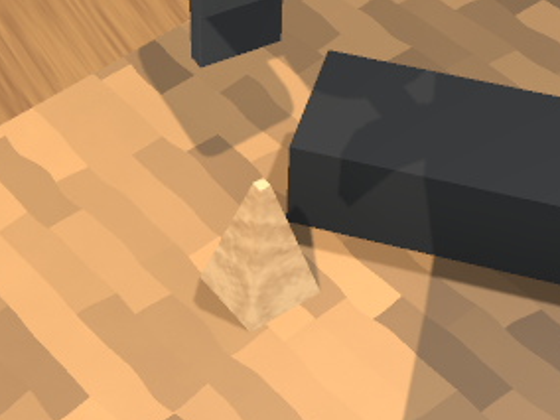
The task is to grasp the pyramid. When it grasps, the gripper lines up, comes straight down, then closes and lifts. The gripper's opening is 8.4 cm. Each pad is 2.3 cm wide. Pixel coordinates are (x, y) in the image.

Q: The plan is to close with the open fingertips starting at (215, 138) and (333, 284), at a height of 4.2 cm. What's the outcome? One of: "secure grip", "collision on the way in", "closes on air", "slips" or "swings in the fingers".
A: secure grip
